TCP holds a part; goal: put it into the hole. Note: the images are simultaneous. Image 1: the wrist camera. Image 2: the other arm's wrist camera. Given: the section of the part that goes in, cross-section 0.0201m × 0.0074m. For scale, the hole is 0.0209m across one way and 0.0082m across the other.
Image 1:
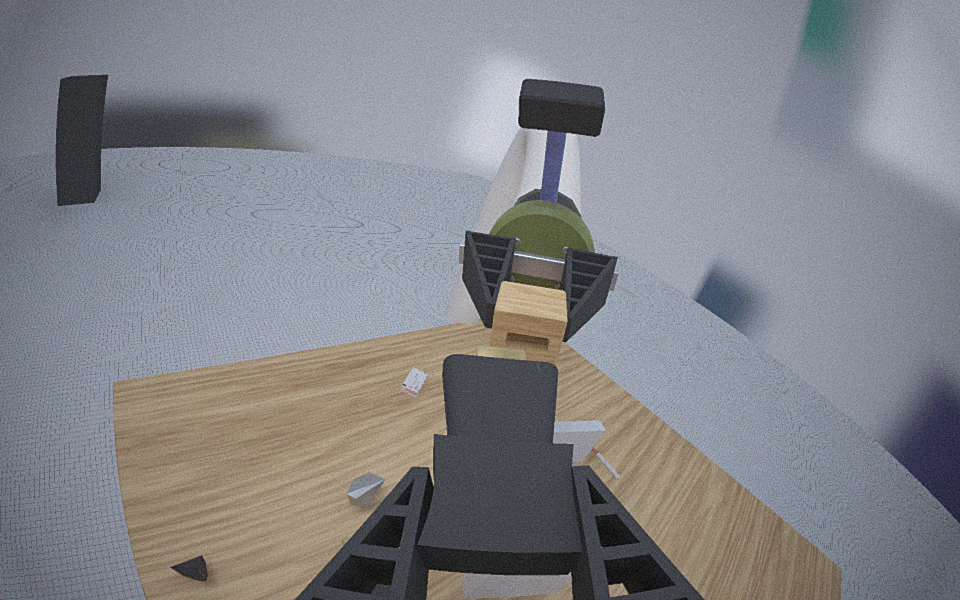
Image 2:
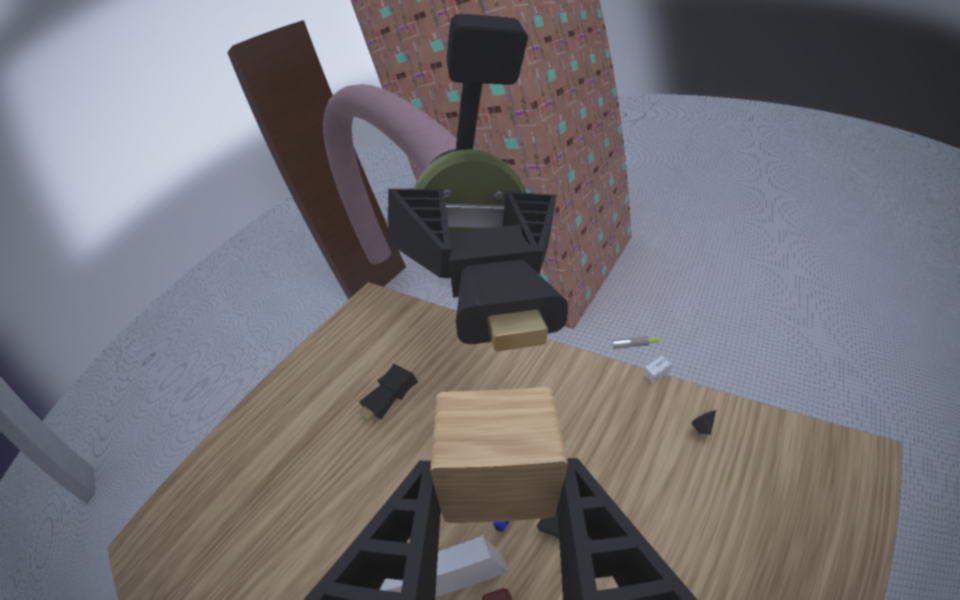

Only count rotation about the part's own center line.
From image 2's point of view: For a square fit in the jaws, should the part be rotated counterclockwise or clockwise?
Clockwise
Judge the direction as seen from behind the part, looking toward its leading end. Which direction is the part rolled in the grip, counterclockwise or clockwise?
Clockwise
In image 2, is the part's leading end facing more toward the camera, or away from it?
Toward
